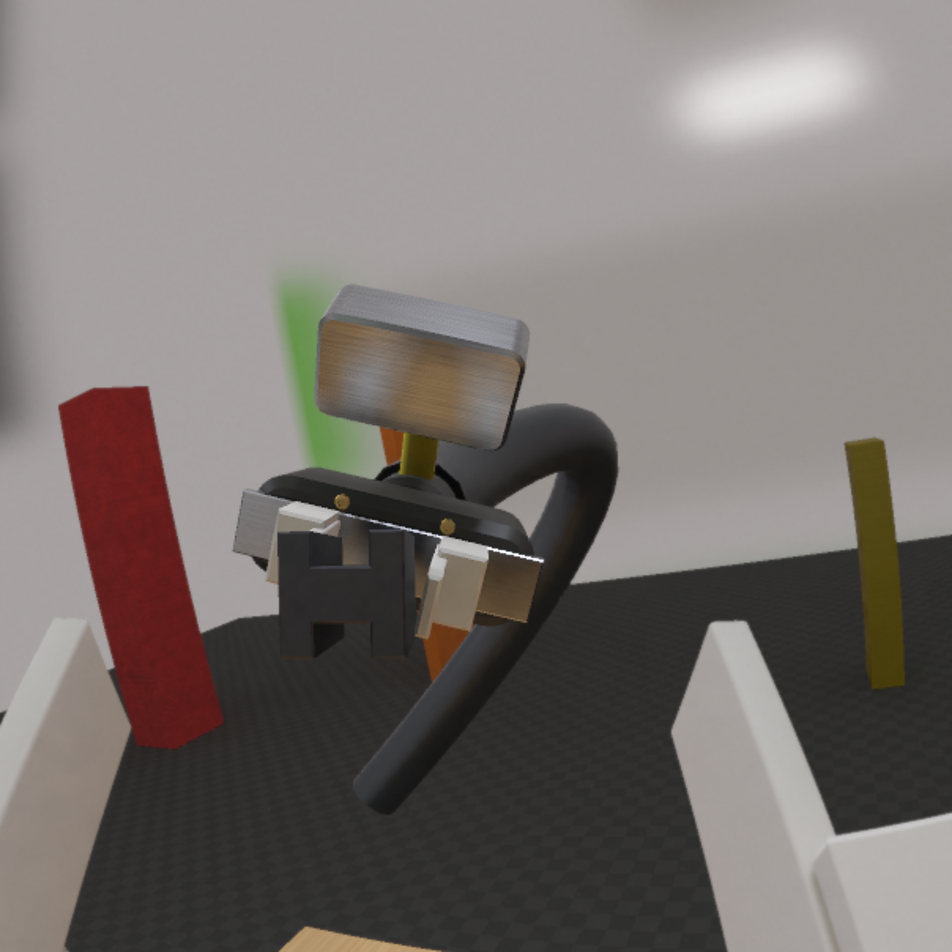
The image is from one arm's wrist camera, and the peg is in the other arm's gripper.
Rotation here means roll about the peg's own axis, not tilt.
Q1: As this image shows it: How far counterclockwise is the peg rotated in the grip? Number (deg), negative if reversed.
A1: 14
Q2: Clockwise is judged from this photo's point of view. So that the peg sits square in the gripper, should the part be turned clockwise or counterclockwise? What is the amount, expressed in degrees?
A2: clockwise, 14 deg
